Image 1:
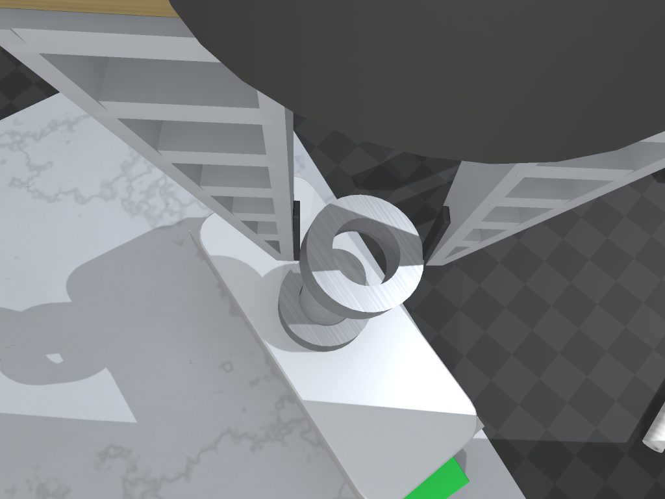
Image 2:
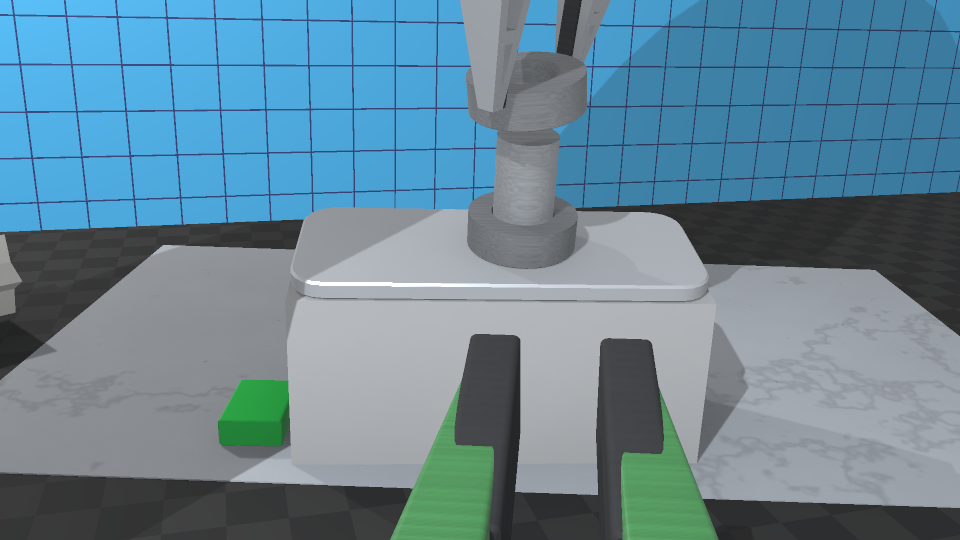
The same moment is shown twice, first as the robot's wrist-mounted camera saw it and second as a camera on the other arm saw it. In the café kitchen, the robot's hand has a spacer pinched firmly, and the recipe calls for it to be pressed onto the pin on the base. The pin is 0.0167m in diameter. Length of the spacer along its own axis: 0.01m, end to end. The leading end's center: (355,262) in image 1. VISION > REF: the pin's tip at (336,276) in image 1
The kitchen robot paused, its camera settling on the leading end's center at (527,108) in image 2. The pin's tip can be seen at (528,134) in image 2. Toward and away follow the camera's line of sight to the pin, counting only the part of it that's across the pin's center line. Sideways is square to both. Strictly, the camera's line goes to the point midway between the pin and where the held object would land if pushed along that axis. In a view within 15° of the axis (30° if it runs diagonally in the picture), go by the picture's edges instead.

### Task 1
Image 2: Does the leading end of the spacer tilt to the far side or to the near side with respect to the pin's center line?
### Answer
far side
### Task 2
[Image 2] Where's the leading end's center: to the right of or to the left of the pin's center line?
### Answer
left
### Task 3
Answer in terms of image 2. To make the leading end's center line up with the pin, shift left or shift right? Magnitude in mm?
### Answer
0.7 mm right
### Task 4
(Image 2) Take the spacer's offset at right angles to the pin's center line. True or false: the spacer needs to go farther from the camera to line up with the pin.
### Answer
True
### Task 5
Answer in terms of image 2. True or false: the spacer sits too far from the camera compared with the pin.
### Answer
False
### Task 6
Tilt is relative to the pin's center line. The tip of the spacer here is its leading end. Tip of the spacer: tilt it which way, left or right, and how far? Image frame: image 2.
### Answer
6° to the left
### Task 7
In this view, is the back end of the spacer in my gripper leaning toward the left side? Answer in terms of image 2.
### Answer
Yes
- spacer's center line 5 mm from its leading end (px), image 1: (360,257)
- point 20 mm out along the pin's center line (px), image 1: (349,249)
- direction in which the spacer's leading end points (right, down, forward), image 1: [-0.25, 0.31, 0.92]
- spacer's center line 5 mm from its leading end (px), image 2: (526,90)
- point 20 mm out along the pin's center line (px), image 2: (533,59)
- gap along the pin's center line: 8.4 mm
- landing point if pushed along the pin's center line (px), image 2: (525,139)
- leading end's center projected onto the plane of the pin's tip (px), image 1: (349,273)
